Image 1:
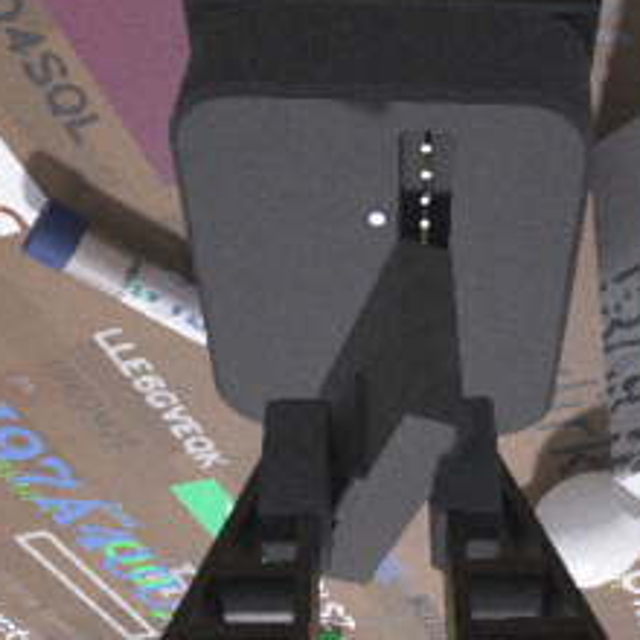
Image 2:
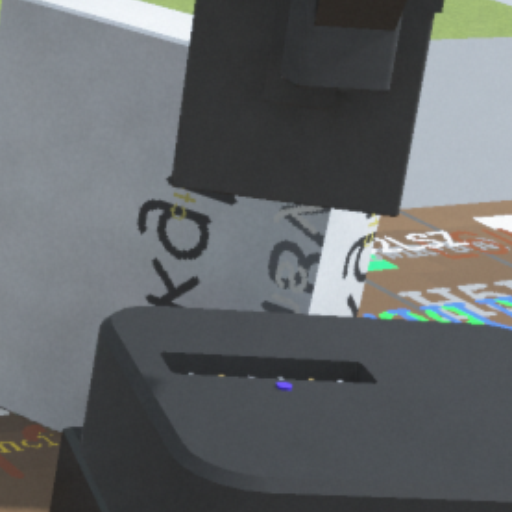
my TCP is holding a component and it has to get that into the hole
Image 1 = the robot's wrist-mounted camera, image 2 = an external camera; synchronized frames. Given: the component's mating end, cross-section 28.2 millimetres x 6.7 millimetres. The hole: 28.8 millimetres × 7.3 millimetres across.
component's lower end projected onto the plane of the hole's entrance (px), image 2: (247, 379)
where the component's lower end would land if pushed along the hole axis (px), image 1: (393, 193)
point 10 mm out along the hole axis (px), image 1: (421, 269)
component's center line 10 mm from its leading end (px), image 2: (296, 117)
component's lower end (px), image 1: (381, 326)
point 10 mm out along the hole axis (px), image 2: (283, 297)
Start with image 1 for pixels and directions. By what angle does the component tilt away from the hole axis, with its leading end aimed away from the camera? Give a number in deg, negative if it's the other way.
1
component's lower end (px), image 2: (284, 196)
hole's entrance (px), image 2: (268, 367)
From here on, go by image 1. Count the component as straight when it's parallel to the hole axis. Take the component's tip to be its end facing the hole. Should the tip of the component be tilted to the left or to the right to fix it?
The tip should be tilted to the right.
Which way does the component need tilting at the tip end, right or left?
Right
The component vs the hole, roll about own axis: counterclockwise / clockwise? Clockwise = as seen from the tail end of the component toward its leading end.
clockwise
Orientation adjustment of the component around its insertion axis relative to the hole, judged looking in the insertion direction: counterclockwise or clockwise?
counterclockwise
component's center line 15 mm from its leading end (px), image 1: (382, 422)
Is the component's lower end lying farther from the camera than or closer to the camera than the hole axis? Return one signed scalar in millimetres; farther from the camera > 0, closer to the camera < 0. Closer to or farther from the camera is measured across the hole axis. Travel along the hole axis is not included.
-4.1
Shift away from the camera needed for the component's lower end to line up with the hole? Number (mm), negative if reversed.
4.1
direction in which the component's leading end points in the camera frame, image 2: [-0.09, 0.93, 0.35]
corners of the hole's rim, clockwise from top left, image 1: (398, 130), (455, 132), (447, 295), (397, 293)
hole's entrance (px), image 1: (424, 218)
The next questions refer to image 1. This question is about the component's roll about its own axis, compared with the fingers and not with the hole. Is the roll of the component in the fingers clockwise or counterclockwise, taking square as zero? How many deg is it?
22 degrees clockwise
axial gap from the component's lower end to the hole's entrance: 25.0 mm
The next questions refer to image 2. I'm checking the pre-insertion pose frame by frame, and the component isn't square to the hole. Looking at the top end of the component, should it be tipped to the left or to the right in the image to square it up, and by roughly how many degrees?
To the right, about 3°
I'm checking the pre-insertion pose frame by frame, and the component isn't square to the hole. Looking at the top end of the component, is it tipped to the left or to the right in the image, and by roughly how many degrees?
To the left, about 3°
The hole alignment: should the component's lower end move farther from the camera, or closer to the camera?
farther
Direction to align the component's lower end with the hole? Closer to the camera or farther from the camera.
farther
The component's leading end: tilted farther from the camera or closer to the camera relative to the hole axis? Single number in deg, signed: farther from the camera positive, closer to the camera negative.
-4
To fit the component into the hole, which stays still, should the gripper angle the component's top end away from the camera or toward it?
Angle the top end 4 degrees toward the camera.
